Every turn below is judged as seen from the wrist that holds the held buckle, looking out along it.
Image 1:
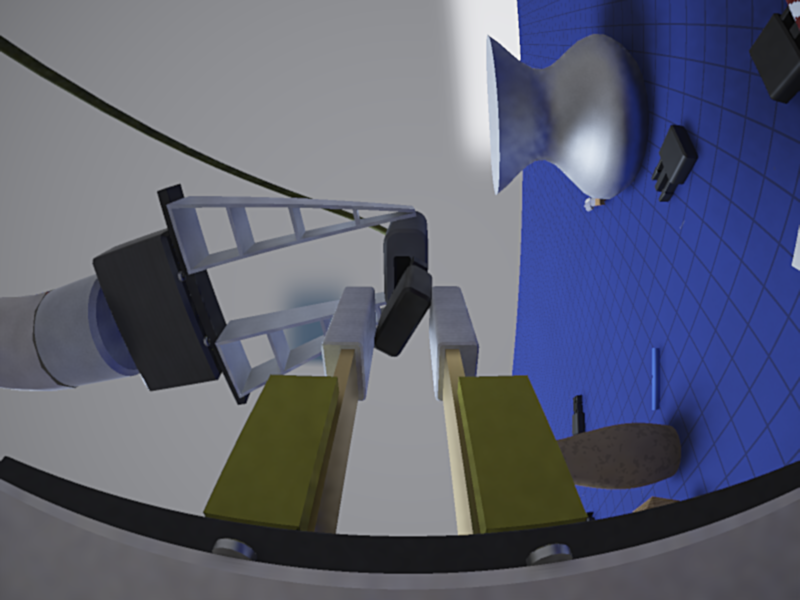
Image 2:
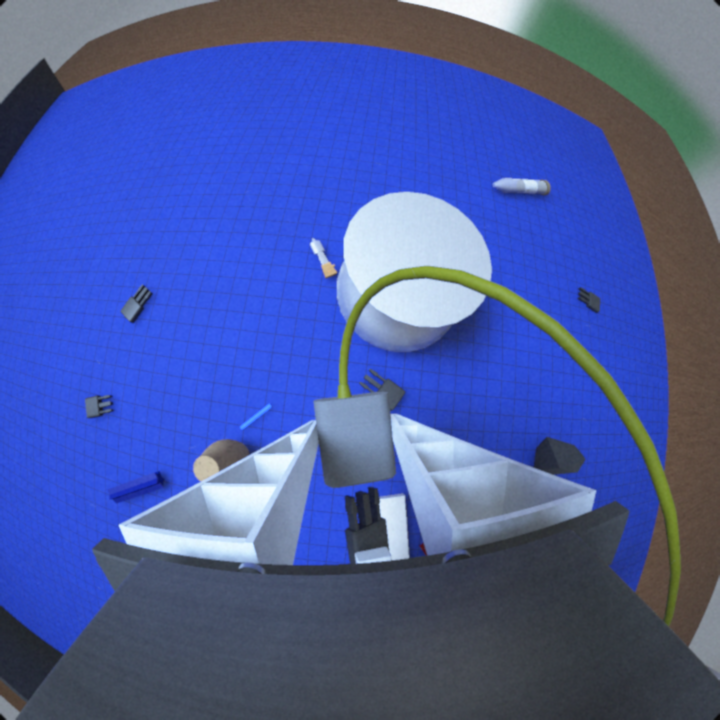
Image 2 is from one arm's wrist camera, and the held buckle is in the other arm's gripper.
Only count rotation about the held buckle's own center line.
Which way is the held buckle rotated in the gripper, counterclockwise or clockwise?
clockwise

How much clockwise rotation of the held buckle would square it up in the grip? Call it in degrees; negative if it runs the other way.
-29
